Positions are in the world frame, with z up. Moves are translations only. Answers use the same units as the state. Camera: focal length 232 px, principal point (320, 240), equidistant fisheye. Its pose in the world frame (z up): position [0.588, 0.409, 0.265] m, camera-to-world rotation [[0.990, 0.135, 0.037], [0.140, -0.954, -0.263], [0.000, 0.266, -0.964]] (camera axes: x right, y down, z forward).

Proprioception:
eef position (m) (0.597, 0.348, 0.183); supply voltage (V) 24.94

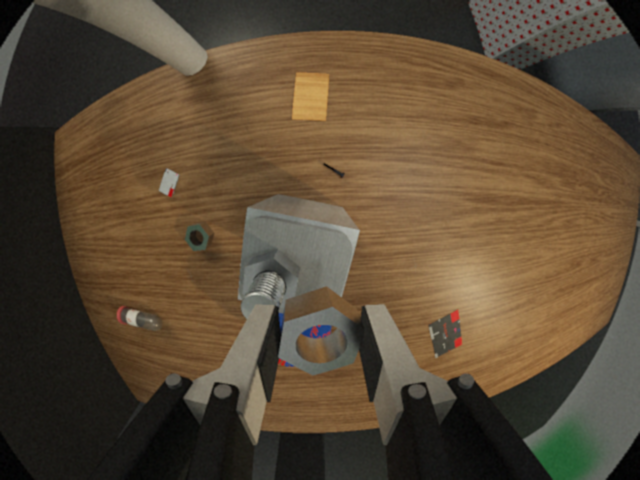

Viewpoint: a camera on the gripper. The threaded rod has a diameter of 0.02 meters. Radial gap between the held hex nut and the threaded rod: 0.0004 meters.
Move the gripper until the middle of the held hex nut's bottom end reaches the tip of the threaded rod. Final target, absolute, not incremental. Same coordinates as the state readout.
(0.568, 0.344, 0.176)

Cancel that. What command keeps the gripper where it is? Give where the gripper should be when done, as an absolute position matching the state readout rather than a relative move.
(0.597, 0.348, 0.183)
